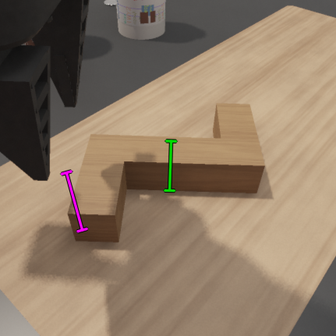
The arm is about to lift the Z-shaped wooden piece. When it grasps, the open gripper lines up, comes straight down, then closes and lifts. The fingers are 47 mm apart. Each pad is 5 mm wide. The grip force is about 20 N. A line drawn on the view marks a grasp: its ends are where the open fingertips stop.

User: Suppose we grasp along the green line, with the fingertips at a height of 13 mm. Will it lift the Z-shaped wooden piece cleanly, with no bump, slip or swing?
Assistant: Yes.
